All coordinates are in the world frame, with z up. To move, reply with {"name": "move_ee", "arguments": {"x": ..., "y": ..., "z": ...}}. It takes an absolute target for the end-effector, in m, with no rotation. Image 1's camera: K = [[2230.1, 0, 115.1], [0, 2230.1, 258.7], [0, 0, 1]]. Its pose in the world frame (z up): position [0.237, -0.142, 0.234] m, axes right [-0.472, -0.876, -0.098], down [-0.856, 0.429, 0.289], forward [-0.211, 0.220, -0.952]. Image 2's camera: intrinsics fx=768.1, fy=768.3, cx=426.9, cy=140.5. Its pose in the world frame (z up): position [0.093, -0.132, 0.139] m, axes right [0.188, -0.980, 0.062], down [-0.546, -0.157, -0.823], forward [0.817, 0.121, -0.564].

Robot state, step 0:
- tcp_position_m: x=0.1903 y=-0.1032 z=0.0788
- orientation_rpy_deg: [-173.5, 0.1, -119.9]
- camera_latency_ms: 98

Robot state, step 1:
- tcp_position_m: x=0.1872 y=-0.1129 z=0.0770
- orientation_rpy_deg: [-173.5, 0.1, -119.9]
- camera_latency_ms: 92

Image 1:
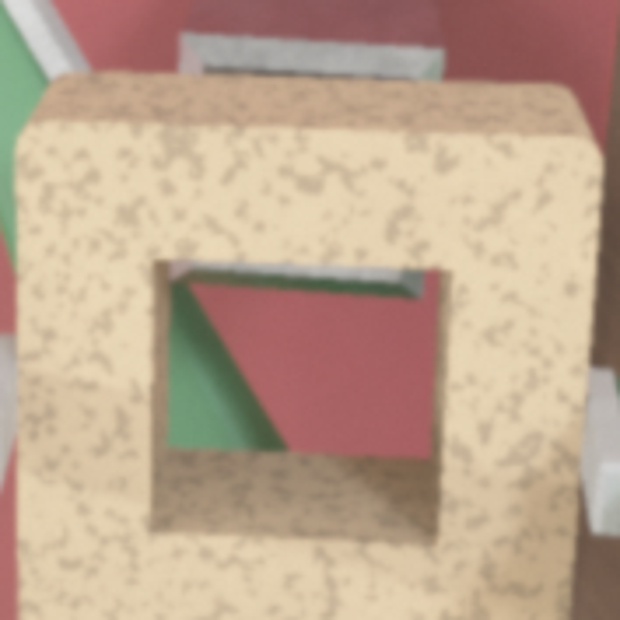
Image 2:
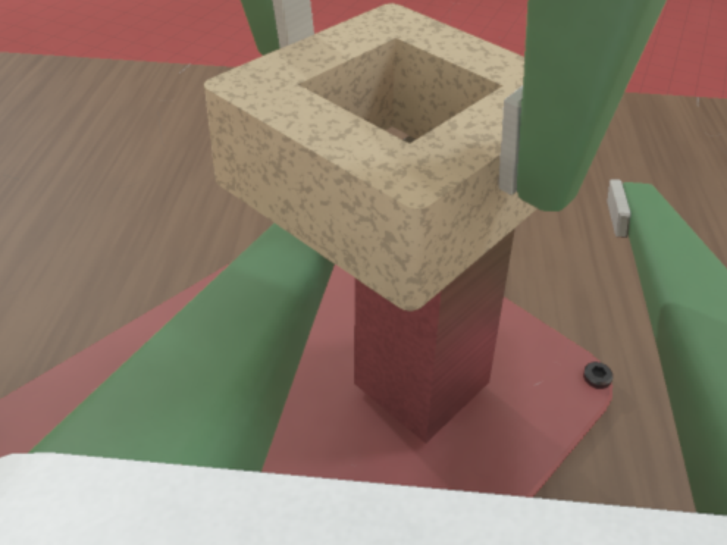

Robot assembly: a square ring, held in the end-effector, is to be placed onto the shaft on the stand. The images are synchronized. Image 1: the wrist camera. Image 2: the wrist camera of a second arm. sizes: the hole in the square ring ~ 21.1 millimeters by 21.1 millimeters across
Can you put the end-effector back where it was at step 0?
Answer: {"name": "move_ee", "arguments": {"x": 0.1903, "y": -0.1032, "z": 0.0788}}
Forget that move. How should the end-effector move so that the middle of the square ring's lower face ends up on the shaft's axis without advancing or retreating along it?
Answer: {"name": "move_ee", "arguments": {"x": 0.1979, "y": -0.1184, "z": 0.0770}}
